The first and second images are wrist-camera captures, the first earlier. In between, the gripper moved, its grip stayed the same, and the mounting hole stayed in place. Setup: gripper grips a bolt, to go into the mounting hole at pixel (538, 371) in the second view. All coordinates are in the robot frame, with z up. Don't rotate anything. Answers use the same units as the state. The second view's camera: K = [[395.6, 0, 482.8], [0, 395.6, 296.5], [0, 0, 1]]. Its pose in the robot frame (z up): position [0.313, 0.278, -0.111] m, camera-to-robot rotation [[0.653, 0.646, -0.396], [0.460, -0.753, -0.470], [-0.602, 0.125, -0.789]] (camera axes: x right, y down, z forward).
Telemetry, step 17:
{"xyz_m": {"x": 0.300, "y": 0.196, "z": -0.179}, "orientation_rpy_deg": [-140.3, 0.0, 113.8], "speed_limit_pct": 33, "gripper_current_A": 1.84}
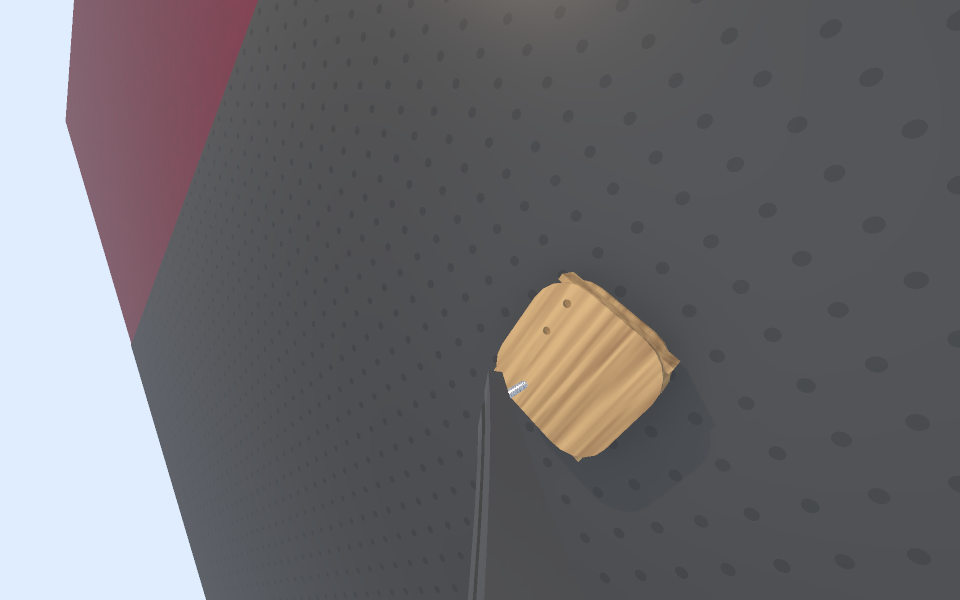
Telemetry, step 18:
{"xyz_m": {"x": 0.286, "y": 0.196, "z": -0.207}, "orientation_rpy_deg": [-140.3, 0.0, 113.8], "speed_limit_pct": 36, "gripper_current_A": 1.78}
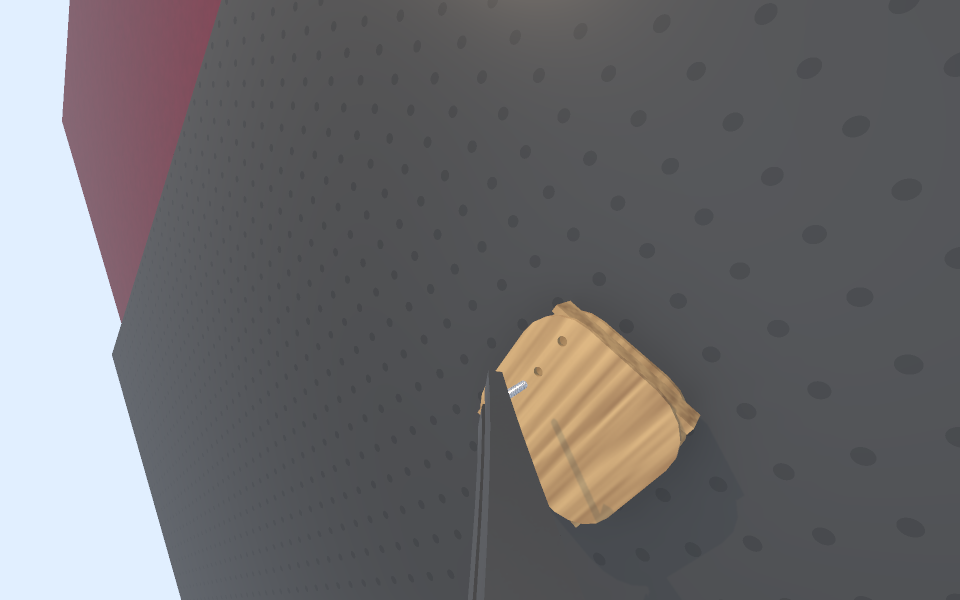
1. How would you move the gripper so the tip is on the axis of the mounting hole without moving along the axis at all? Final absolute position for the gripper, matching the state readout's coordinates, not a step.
{"x": 0.285, "y": 0.199, "z": -0.207}

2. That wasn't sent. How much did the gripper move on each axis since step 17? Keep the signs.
{"x": -0.014, "y": 0.000, "z": -0.028}
